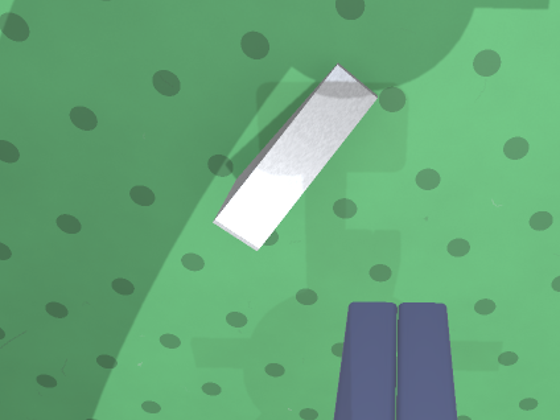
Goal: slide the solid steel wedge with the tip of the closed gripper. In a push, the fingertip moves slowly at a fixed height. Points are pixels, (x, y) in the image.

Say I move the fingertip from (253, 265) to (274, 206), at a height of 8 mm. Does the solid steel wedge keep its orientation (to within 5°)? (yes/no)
yes
